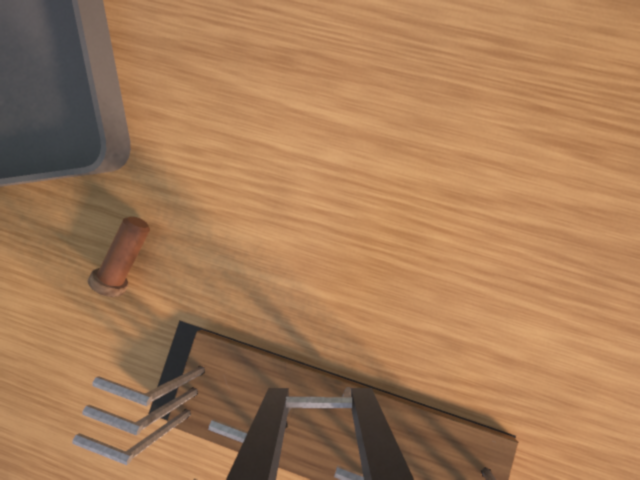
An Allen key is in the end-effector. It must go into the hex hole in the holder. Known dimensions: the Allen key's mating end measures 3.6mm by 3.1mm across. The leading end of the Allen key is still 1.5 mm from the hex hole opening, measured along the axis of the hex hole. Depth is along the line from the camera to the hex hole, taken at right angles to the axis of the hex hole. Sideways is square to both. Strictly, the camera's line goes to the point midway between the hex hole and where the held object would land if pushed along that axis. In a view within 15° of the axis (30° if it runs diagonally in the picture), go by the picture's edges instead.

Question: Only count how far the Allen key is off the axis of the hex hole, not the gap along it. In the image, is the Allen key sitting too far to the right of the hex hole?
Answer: Yes
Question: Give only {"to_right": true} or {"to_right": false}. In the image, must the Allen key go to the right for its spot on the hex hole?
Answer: {"to_right": false}
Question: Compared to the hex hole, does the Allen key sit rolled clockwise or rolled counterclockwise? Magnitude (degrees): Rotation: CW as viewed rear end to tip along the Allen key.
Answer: Unclear from this view: probably between 5 degrees counterclockwise and 34 degrees counterclockwise. I'd look again from closer, or from another side.
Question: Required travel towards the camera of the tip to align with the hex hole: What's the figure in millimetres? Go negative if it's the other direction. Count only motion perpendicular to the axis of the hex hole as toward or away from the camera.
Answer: -25.5
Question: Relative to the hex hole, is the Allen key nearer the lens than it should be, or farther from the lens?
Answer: Nearer
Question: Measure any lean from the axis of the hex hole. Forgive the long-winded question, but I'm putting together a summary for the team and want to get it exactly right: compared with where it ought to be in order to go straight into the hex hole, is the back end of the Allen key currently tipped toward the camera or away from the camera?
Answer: Toward
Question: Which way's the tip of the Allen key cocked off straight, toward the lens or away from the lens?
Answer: Away
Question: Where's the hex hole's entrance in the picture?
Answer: [283, 424]
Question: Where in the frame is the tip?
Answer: [348, 390]
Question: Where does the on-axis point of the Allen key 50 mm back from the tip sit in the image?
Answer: [346, 401]
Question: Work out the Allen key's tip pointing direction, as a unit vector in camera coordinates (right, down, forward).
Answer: [0.08, 0.28, 0.96]
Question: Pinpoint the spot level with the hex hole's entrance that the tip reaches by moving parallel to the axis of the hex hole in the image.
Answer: [348, 389]
